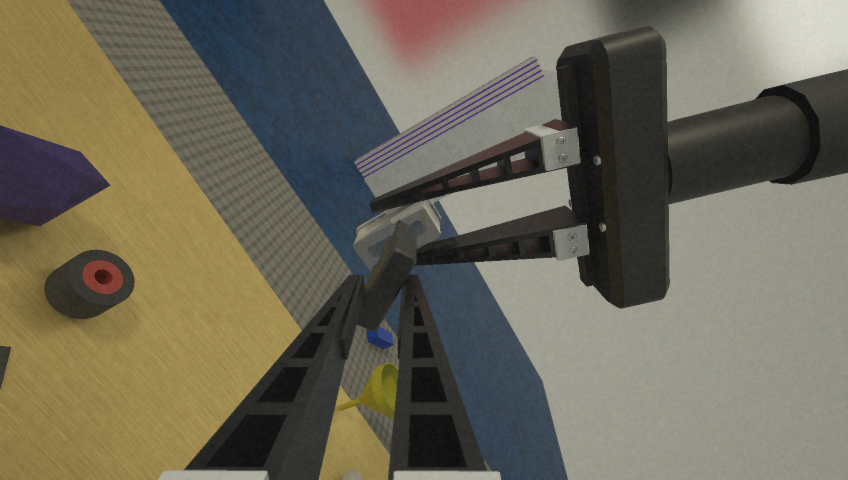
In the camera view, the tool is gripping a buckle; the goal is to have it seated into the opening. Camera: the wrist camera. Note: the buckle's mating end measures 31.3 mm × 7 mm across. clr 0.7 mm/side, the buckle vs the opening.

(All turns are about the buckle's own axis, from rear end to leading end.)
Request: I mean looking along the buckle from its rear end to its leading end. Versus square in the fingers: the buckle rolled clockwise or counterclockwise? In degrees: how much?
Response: 29° clockwise
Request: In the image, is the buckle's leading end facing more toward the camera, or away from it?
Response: Away
